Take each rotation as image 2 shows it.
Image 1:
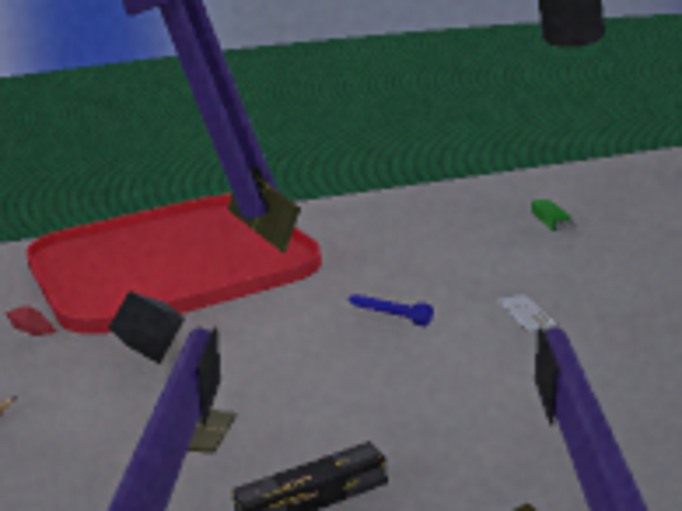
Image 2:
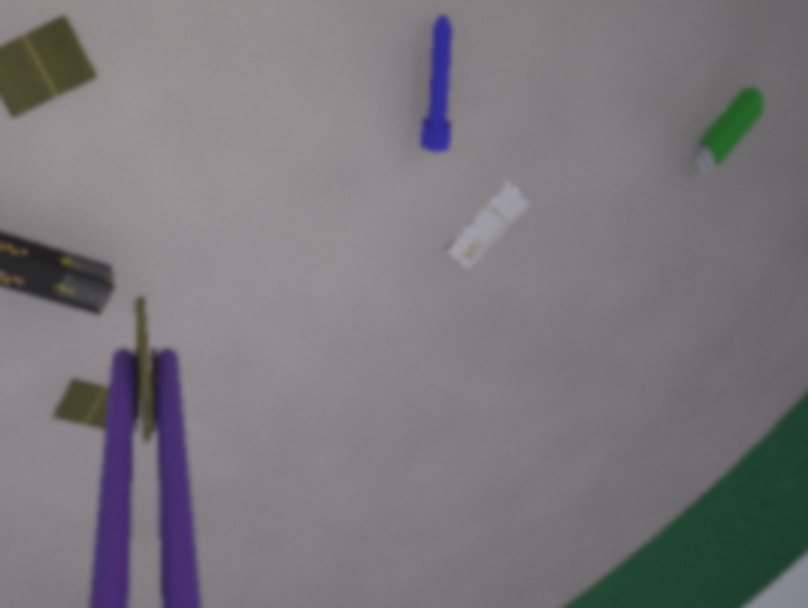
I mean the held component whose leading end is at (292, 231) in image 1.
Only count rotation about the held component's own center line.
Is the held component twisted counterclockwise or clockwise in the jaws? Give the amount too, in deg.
Counterclockwise, 4°
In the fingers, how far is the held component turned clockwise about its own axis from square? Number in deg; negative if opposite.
-4
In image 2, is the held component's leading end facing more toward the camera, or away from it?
Away
